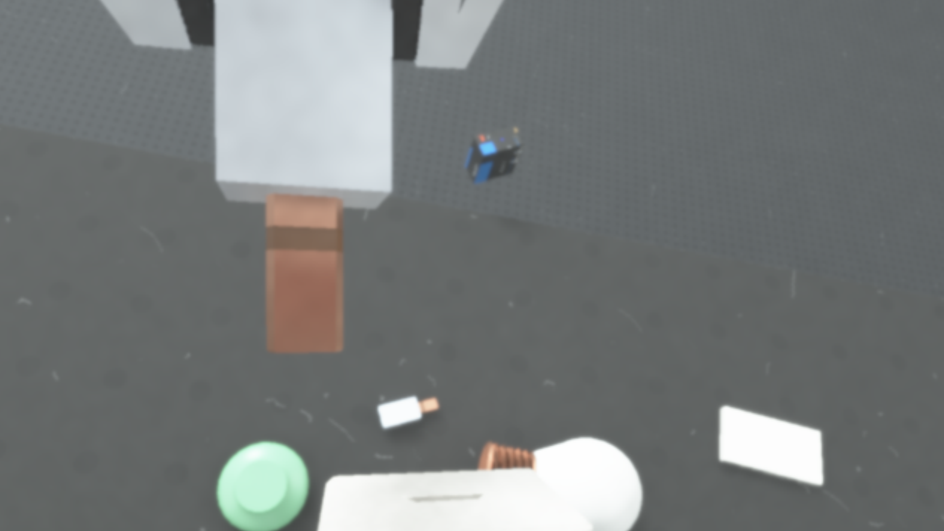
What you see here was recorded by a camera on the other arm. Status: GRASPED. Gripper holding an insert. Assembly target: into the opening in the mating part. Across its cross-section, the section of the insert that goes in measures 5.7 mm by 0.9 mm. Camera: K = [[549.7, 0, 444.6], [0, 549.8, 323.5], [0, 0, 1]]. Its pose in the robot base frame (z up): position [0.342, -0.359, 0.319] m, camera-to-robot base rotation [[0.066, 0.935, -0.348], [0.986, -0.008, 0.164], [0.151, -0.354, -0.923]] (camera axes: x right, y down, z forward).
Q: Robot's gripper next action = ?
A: Twist the insert 7 deg clockwise, as seen from its tail end. Shift the insert 11 mm right. Then slide it straight in.

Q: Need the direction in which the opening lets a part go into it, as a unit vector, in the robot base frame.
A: [0.92, -0.01, -0.39]

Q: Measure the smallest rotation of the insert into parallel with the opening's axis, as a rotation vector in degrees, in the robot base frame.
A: [0, 0, 0]

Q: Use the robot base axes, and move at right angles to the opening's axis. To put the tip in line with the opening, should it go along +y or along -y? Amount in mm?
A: +y, 11 mm

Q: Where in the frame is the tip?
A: (305,351)

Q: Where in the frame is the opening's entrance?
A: (445,497)

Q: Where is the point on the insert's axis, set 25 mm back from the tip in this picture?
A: (305,20)

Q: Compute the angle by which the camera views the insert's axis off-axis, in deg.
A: 85 deg

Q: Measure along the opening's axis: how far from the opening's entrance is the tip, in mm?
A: 12 mm

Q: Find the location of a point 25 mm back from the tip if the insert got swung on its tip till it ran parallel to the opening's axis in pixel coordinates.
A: (304,19)

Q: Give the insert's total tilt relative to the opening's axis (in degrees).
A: 0 deg
